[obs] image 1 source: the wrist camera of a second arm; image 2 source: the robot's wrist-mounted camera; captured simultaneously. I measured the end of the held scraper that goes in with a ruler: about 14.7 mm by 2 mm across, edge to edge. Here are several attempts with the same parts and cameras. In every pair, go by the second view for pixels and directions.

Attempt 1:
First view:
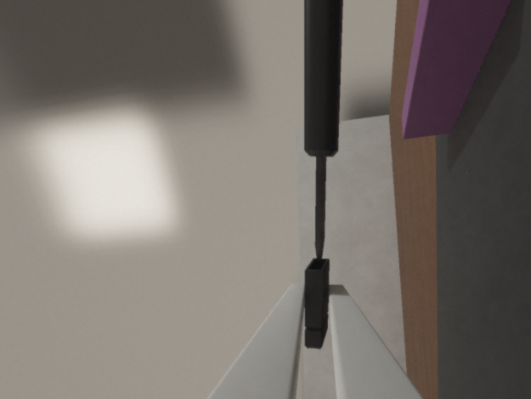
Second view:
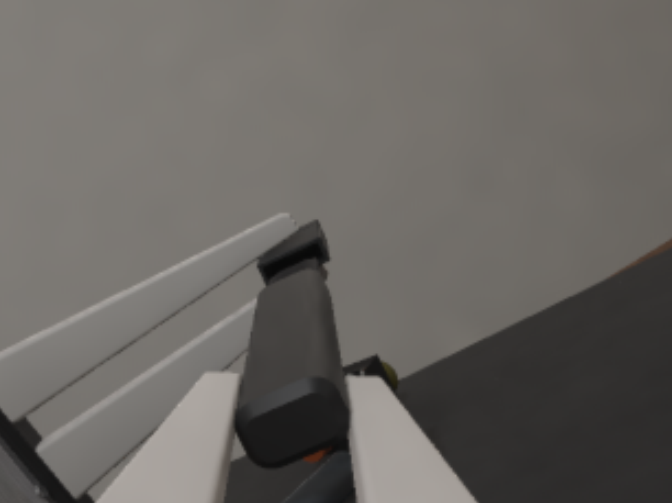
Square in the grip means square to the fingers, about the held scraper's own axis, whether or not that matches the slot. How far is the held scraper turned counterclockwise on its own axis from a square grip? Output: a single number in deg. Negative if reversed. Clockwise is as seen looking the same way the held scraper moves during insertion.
26
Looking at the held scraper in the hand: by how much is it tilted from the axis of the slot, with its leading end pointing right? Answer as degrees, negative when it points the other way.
0
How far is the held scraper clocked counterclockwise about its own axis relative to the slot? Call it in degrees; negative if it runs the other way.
0
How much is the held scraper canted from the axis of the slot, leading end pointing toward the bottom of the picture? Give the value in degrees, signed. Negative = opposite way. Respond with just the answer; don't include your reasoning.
0
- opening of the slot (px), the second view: (293, 263)
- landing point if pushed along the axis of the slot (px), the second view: (294, 265)

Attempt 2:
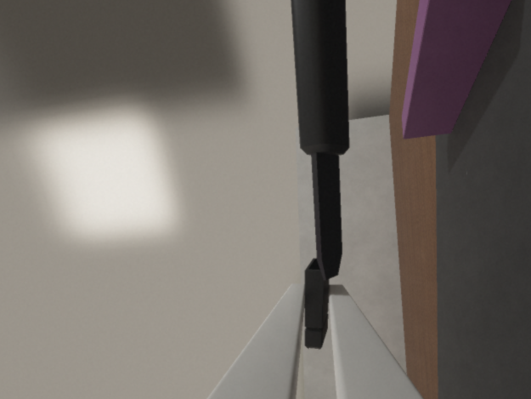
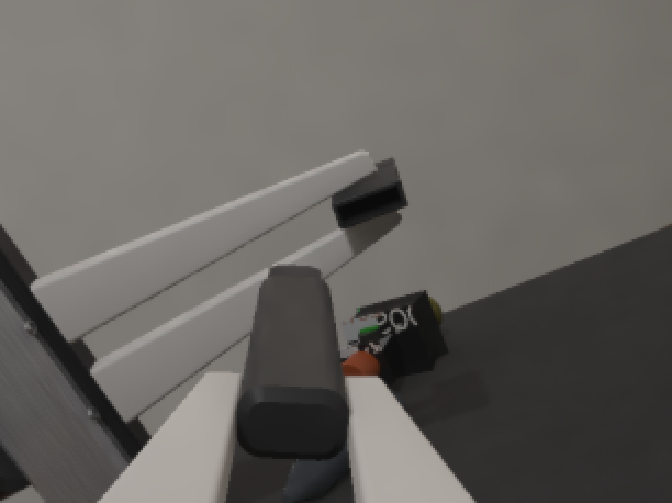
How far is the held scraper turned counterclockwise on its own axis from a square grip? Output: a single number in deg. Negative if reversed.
-1
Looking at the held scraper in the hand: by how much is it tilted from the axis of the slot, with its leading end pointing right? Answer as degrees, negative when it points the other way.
-2
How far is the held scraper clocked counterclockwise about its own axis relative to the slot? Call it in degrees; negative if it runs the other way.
-23
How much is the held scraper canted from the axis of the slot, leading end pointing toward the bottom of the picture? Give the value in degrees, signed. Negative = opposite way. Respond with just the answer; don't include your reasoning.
6
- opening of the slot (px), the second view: (369, 205)
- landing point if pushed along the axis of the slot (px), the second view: (295, 264)

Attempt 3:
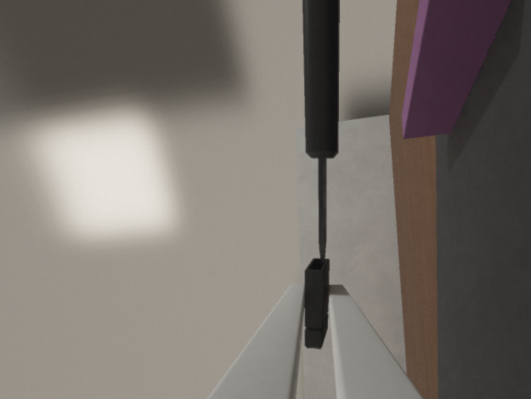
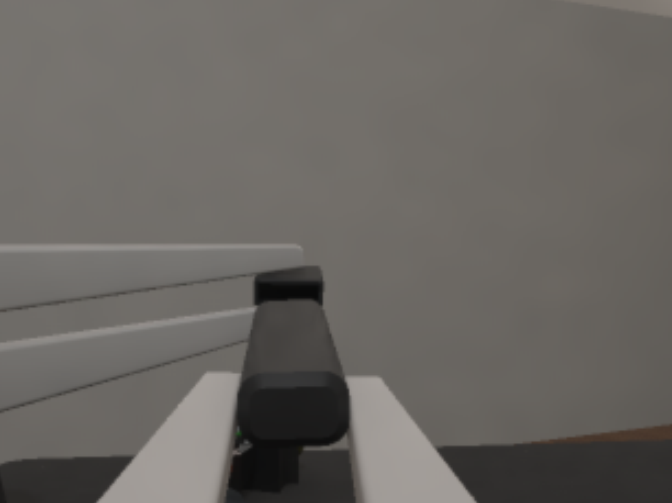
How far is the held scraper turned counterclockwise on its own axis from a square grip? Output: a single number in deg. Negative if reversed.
4
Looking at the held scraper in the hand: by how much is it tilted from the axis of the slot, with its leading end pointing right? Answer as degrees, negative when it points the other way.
-1
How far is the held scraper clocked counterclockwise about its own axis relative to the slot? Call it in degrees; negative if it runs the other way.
3
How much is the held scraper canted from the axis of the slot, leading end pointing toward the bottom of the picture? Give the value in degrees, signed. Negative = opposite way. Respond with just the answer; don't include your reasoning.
2
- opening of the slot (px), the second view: (288, 293)
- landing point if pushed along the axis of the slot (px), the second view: (288, 300)

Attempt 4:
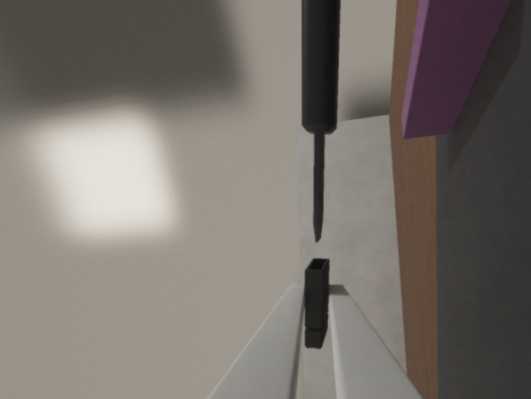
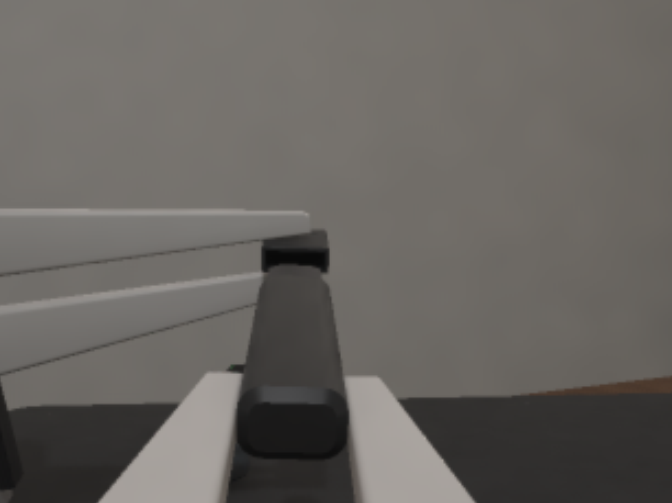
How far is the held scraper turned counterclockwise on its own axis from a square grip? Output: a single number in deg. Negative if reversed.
0
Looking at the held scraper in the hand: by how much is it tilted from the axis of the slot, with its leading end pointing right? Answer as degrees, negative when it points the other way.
0
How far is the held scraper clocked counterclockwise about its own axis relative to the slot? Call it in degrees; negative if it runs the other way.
0
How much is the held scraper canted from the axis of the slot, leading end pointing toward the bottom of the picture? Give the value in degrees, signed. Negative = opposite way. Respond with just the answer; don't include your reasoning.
0
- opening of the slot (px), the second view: (295, 260)
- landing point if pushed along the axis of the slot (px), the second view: (295, 260)

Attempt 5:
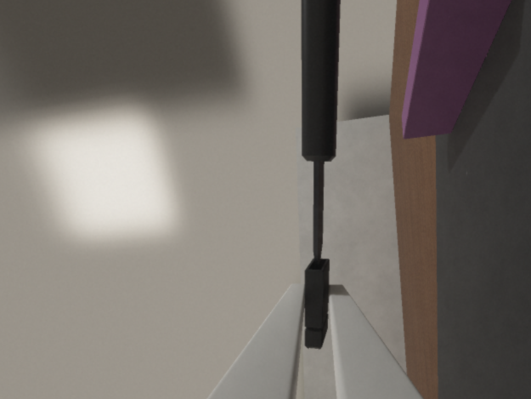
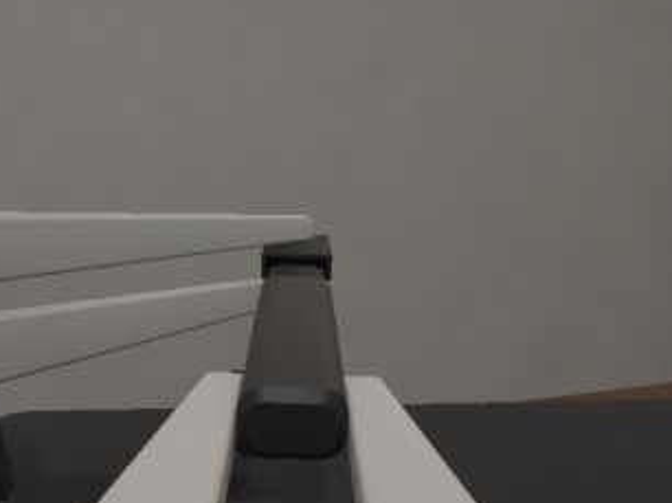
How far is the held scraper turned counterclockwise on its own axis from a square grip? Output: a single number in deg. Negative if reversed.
0
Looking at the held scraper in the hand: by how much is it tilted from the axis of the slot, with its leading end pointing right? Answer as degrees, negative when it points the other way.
0
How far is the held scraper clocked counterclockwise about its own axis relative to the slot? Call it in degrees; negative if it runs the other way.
0
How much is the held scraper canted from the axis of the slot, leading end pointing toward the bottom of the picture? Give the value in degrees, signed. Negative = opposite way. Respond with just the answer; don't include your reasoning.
0
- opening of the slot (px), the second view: (296, 266)
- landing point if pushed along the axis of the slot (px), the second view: (296, 266)
